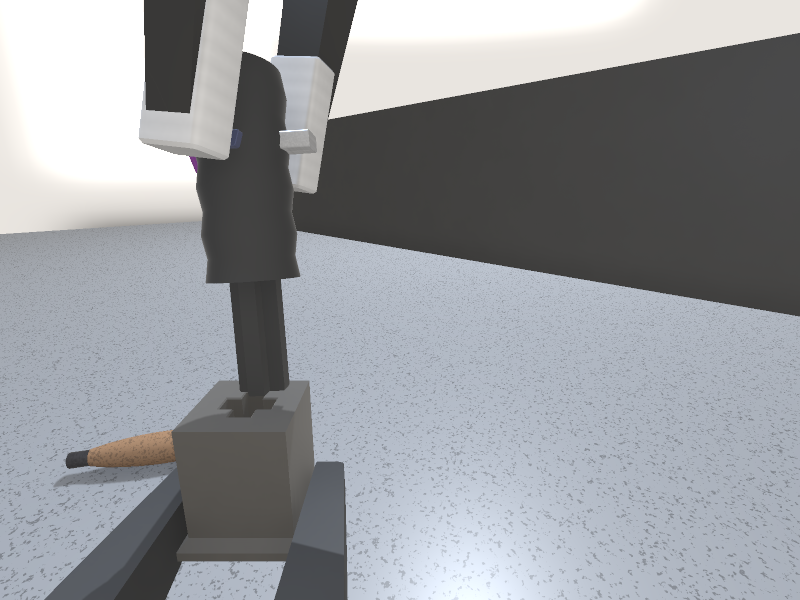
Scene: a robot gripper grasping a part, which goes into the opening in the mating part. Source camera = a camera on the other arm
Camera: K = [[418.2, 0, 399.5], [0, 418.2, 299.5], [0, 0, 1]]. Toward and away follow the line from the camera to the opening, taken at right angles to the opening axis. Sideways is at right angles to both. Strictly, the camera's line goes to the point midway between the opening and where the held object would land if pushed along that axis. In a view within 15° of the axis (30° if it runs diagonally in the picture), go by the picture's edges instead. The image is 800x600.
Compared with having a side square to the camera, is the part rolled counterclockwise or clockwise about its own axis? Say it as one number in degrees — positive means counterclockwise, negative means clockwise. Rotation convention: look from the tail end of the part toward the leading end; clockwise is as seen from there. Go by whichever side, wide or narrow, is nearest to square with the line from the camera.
-22
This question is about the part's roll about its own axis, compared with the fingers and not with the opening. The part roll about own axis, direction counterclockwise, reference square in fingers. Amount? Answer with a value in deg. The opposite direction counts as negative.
+16
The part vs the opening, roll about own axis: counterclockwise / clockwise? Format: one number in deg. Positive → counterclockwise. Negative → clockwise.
-3
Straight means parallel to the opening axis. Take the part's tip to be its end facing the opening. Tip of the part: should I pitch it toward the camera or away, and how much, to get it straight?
Away, 10°
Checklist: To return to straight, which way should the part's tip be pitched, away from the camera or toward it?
The tip should be pitched 10° away from the camera.
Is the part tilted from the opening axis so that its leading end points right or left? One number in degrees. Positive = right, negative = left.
0
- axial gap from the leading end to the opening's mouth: 3 mm
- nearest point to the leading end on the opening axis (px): (246, 389)
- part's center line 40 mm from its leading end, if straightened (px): (241, 132)
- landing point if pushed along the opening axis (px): (266, 403)
